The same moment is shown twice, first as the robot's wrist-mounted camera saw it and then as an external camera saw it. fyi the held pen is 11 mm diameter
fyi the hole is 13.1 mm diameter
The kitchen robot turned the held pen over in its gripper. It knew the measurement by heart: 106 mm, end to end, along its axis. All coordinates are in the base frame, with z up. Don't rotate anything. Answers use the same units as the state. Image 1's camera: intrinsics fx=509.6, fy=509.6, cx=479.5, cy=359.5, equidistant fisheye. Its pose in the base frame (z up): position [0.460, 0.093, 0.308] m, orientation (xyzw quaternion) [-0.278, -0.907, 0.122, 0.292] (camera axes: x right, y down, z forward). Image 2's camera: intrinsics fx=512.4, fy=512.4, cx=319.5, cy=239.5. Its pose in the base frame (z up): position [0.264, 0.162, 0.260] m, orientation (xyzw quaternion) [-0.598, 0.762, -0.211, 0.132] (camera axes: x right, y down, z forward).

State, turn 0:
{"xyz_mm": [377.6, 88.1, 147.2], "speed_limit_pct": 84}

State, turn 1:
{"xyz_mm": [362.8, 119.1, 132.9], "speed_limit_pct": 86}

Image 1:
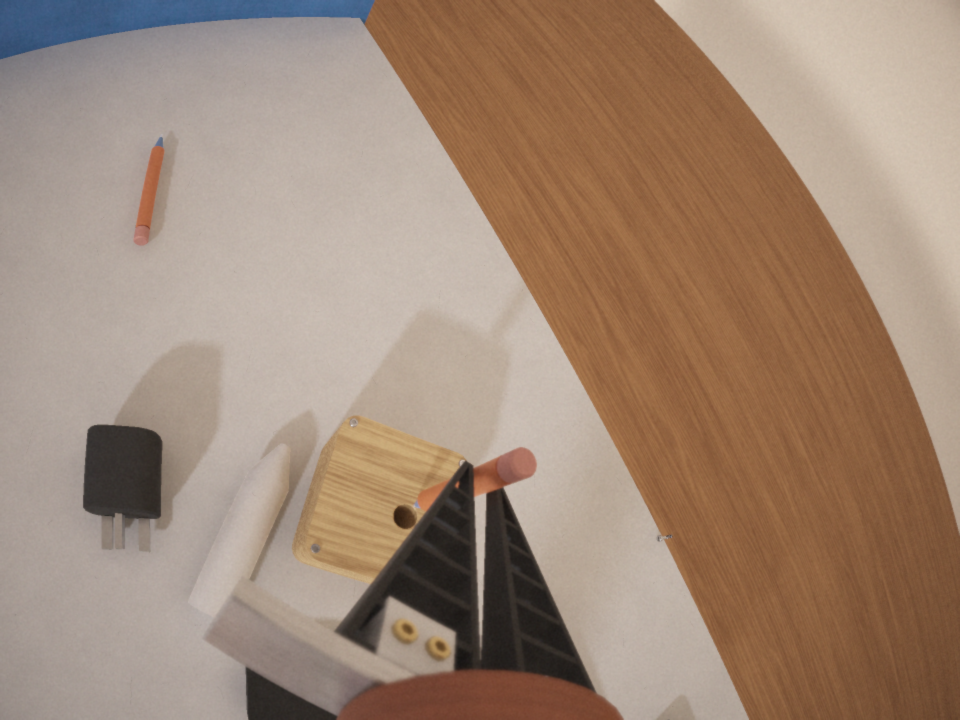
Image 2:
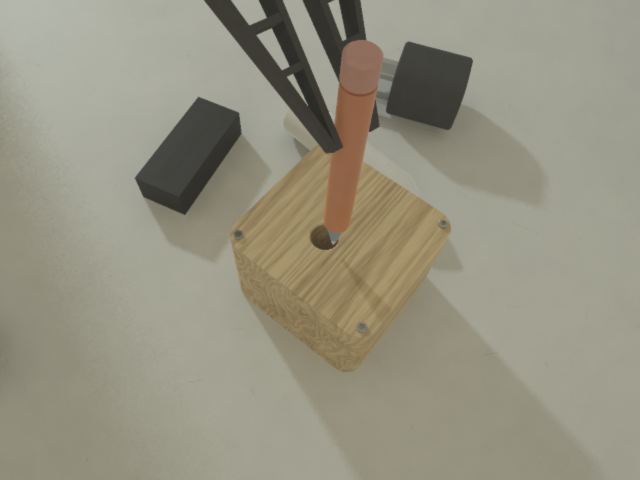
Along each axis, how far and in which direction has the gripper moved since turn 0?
[-14.8, 31.0, -14.3]
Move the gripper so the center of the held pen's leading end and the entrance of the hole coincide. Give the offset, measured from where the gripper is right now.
[6.0, 2.1, -3.6]
